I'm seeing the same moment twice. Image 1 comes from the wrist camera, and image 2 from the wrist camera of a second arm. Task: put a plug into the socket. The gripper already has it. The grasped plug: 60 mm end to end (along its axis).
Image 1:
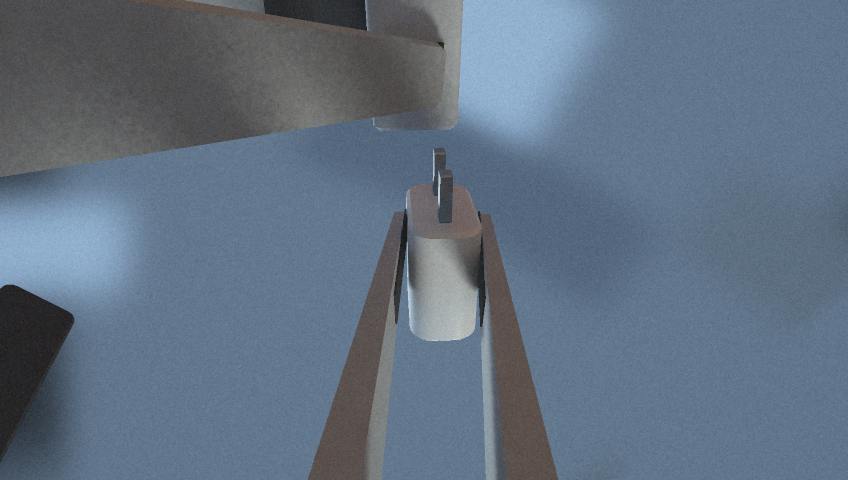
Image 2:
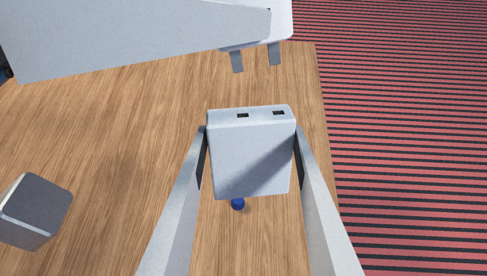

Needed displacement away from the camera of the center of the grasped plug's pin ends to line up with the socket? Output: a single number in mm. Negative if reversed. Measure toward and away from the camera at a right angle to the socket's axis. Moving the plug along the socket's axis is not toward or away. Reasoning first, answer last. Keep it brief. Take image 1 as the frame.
Image 1: tip at [442, 160], socket at [408, 85]
Image 2: tip at [256, 67], socket at [260, 114]
Let g be the gap along the axis, d the offset away from image 1's camera, and s the offset to the right in image 1
s ≈ 11.0 mm
In image 1 it looks 23.9 mm out along the axis: 0.94 g - 0.34 d + 0.01 s = 23.9
In image 2 it looks -2.8 mm across the axis (right is positive): 0.97 d - 0.23 s = -2.8
Solving: g = 25.2 mm, d = -0.3 mm
Answer: 0.3

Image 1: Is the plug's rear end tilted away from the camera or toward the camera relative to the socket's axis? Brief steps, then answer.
Tip at [442, 160]
50 mm back along its center line: [439, 285]
If it were straight, that would be at [439, 273]
The difference has a component of 12.8 px toward the camera
At about 1.73 px/mm, that's 12.8 / 1.73 = 7.4 mm
Its rear end leans asin(7.4 / 50) = 9° that way, so its tip points away from the camera
Answer: Toward

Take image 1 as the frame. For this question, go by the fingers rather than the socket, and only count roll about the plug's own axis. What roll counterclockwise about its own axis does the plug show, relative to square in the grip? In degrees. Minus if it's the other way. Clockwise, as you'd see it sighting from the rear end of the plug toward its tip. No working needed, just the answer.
-6

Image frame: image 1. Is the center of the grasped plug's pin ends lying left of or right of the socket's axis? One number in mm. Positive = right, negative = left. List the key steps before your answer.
Tip at [442, 160], socket at [408, 85]
Gap along the axis ≈ 25.1 mm
Pushed straight in, it lands at [444, 86]
Its miss has a component of 36.5 px right
Scale that way ≈ 3.3 px/mm
Offset = 36.5 / 3.3 = 11.1 mm
Answer: 11.1
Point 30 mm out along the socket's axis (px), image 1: [409, 172]
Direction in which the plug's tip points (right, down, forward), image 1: [0.01, -0.88, -0.47]
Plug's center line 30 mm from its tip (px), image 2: [248, 14]
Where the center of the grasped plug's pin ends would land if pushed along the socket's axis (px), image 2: [256, 105]
